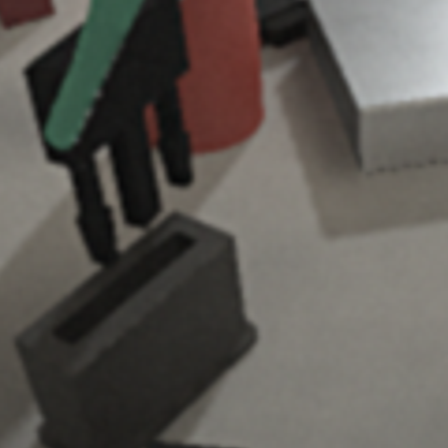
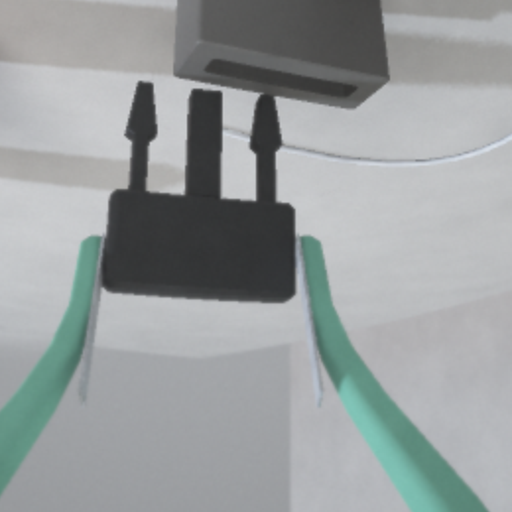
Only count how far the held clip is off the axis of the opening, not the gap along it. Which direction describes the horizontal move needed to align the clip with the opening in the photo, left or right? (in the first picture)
Left
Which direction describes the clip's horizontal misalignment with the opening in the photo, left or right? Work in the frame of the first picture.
Right
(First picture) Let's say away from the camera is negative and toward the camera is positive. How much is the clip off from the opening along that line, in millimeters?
-15.3 mm
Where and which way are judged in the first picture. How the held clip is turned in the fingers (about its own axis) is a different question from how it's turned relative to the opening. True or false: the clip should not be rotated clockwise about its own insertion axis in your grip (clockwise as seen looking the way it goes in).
True
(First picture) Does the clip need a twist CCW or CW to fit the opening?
It needs a 9° twist CW.
